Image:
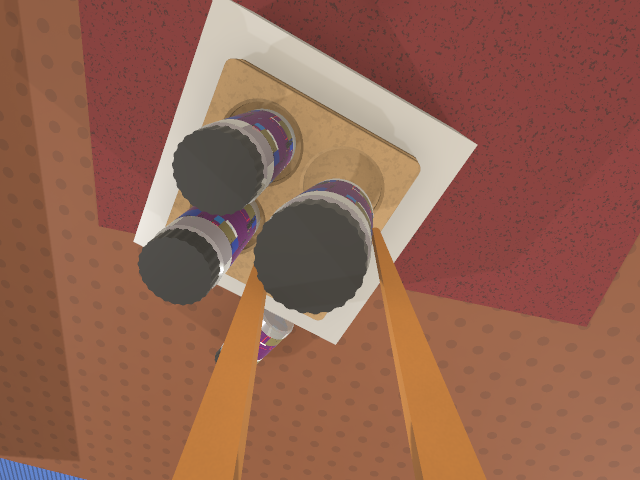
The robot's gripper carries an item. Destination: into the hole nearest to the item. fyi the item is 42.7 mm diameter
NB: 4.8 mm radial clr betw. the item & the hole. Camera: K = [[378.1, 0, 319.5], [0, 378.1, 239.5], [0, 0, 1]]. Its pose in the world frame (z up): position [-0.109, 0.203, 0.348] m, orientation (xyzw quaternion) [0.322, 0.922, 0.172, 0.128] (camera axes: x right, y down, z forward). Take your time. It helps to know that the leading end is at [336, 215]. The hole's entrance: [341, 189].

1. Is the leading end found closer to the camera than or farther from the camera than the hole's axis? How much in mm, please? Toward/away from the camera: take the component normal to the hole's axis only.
5.3 mm farther
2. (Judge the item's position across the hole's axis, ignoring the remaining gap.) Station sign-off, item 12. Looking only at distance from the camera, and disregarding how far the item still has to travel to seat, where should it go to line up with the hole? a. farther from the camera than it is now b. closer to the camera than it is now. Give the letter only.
b
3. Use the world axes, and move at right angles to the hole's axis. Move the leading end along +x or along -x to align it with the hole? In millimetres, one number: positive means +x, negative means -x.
-3.6
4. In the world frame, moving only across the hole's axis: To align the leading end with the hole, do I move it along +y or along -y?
-y
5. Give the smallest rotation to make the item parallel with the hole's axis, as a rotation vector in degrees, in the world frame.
[-8, 5, 0]
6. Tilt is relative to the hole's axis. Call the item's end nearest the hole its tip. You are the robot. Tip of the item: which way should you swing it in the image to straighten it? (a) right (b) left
b
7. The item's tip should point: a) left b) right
a
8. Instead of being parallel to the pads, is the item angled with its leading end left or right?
right
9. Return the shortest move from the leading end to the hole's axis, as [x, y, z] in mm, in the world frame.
[-3.6, -4.0, 0.0]
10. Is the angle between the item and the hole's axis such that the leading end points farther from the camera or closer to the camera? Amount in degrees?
9° farther
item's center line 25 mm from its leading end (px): [331, 223]
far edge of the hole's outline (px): [332, 224]
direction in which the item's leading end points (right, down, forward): [0.15, -0.24, 0.96]
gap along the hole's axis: 35.7 mm
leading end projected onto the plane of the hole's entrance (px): [341, 197]
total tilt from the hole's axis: 10°
